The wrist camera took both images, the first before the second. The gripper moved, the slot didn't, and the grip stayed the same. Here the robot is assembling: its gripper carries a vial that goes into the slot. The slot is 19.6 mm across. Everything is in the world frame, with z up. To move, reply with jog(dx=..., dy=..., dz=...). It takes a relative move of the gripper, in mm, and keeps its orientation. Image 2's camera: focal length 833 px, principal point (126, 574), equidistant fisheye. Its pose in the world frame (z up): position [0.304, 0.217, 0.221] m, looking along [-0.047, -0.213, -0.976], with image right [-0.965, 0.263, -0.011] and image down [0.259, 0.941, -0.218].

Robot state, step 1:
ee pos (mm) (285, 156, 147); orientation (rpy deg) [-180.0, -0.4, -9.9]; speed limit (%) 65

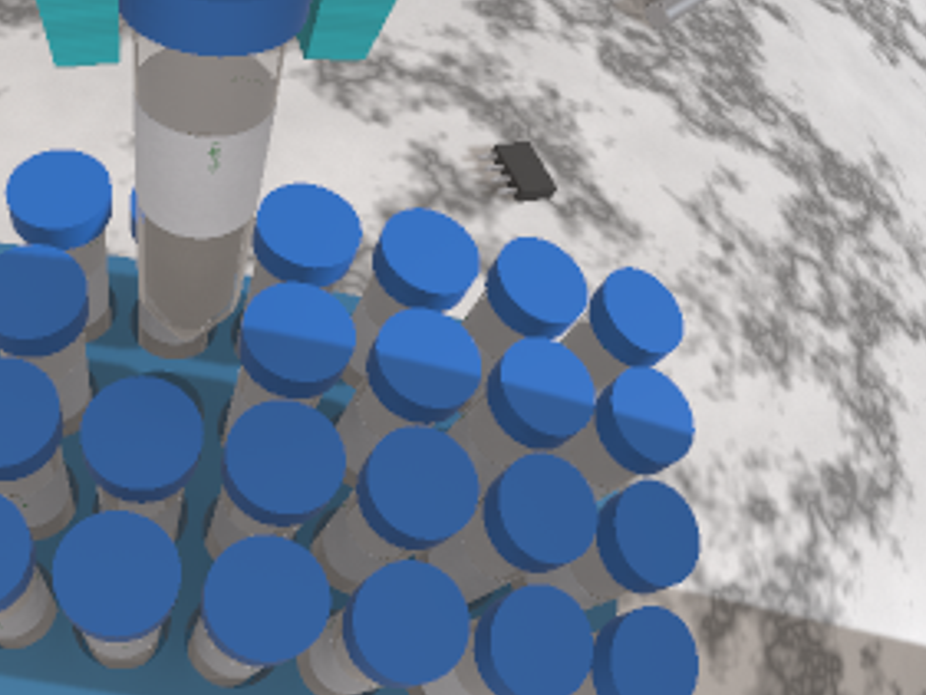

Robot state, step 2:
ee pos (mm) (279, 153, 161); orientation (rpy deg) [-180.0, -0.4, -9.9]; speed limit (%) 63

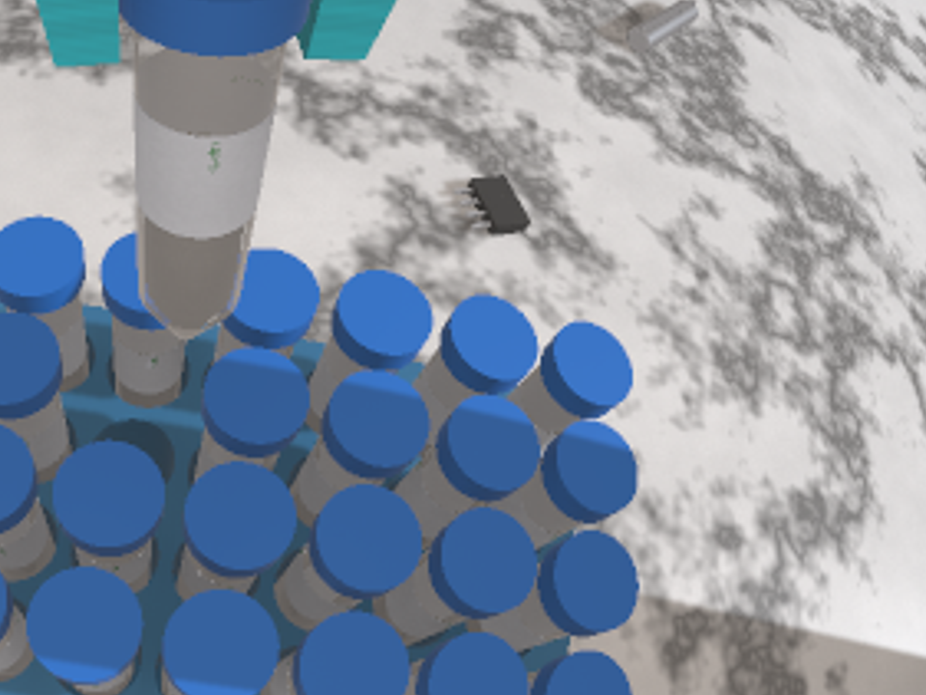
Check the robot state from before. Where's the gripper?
(279, 153, 161)
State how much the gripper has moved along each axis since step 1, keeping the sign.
(-6, -3, 14)
